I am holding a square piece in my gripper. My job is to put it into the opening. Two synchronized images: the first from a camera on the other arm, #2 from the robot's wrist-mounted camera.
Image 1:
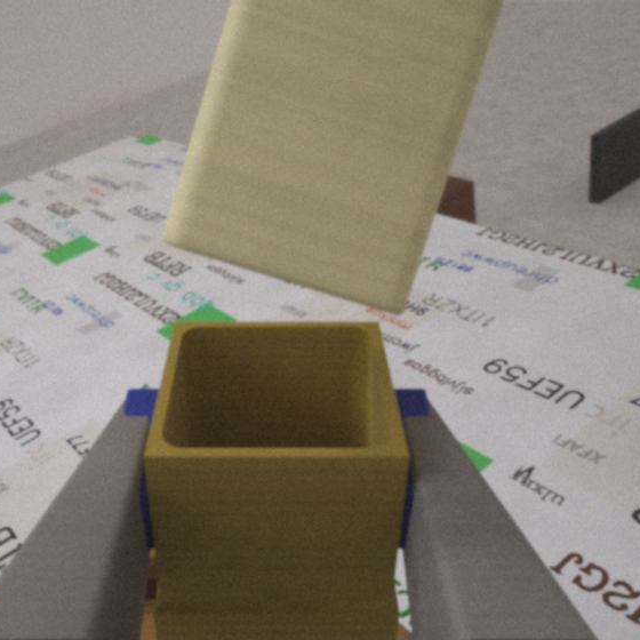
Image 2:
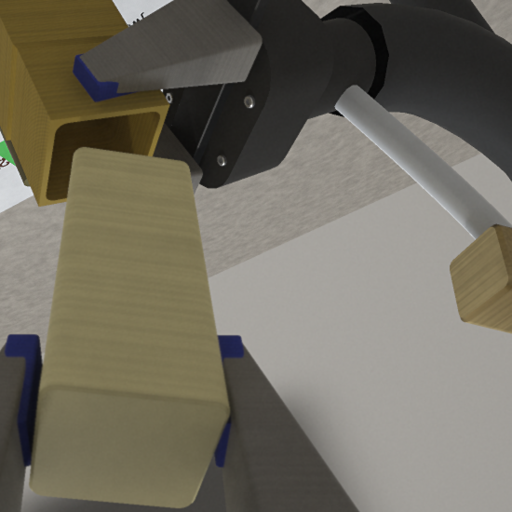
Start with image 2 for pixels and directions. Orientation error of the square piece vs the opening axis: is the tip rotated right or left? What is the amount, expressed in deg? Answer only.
14° right
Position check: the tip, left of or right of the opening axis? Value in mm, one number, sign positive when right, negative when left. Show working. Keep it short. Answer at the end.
Tip at x=124, y=203, opening at x=101, y=158
Gap along the axis ≈ 23.3 mm
Pushed straight in, it lands at x=101, y=157
Its miss has a component of 0.2 px right
Scale that way ≈ 2.59 px/mm
Offset = 0.2 / 2.59 = 0.1 mm
Answer: 0.1
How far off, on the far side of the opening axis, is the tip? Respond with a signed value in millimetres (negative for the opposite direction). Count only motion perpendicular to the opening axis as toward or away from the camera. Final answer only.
-0.1
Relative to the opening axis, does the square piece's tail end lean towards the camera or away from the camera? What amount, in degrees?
28° towards
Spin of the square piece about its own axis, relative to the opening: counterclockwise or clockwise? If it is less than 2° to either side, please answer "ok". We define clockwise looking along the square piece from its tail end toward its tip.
ok
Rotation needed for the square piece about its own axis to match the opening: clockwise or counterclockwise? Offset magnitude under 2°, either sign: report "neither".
neither
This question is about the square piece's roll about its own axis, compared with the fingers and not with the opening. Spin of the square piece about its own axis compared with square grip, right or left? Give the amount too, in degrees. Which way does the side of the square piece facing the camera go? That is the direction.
9° right
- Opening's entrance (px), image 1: x=276, y=380
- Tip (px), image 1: x=277, y=277
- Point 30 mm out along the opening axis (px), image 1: x=276, y=244
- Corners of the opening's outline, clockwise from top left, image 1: x=183, y=326, x=369, y=326, x=394, y=448, x=158, y=448
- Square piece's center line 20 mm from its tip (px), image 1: x=309, y=173
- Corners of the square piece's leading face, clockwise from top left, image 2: x=76, y=146, x=189, y=163, x=166, y=252, x=65, y=239
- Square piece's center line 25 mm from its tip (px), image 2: x=124, y=242
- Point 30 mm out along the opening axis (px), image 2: x=131, y=217
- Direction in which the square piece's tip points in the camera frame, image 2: [0.00, -0.61, 0.79]
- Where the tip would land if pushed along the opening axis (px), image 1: x=277, y=380
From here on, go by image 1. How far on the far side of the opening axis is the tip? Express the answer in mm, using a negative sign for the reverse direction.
0.0
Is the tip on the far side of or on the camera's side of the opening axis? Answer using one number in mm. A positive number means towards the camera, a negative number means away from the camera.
0.0
